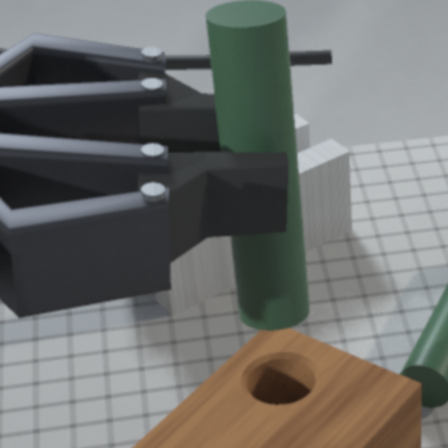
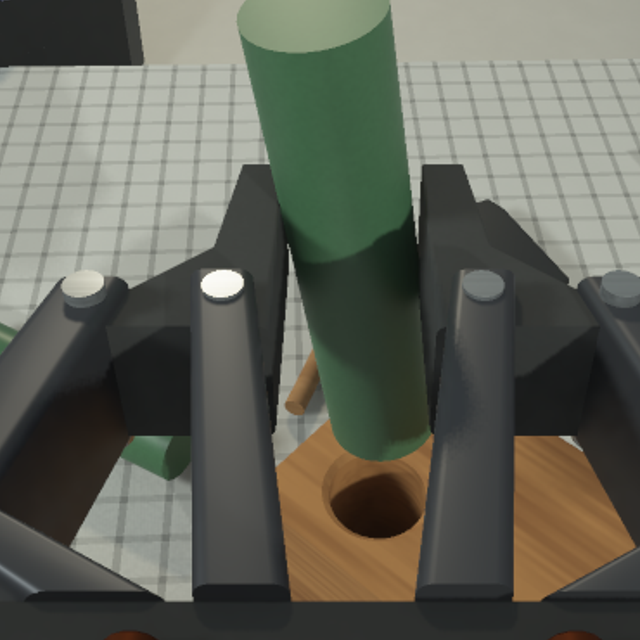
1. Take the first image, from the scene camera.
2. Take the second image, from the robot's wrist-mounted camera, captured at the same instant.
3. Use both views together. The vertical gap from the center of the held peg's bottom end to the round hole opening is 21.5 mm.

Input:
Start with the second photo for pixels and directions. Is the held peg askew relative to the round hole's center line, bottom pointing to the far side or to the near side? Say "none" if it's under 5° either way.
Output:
none
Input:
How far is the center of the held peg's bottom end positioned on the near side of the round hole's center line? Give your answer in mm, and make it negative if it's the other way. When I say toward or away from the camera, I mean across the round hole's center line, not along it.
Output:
+0.1
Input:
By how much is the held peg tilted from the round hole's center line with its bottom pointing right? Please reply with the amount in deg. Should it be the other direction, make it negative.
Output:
+8.4
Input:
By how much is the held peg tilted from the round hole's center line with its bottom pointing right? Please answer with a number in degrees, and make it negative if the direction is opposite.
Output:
+8.4
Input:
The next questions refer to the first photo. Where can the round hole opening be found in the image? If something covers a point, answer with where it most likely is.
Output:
(280, 377)
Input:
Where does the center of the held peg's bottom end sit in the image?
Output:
(274, 311)
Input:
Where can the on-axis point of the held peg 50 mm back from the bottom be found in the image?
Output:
(256, 118)
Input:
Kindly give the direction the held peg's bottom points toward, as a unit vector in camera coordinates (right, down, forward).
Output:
[0.00, 0.85, 0.53]
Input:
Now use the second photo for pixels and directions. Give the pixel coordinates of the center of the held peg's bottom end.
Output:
(383, 416)
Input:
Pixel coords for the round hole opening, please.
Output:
(377, 491)
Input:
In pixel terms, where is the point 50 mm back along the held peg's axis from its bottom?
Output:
(342, 177)
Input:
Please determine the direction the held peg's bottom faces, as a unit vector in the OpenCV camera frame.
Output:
[0.12, 0.71, 0.70]
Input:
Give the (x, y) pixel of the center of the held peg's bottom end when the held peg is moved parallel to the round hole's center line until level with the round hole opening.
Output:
(377, 491)
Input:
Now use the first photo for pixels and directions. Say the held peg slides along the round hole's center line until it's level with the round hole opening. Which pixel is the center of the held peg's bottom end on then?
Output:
(280, 378)
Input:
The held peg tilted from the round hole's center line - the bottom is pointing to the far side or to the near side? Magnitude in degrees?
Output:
Near side, 8.5°
